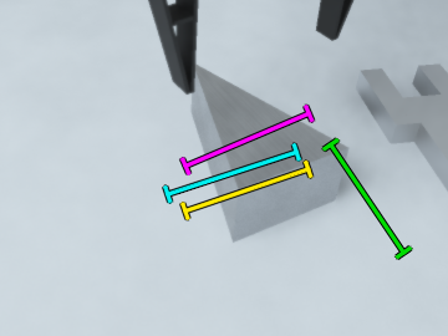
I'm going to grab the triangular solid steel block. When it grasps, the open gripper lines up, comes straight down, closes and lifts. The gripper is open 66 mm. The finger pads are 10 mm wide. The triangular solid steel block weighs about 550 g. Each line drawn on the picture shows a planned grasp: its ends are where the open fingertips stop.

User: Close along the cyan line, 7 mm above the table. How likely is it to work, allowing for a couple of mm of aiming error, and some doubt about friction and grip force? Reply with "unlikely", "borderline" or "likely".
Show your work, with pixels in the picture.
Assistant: Open fingertips: [167, 194] and [296, 152]
Way in: clear.
The fingers overlap it by 24 mm from their tips.
Width at the pads: 37 mm
Once gripped, the pads press on it about 15° from head-on.
Weight: about 550 g
Center of mass: [252, 154], 1 mm horizontally from the middle of where it's gripped
The pads can hold that.
Answer: likely
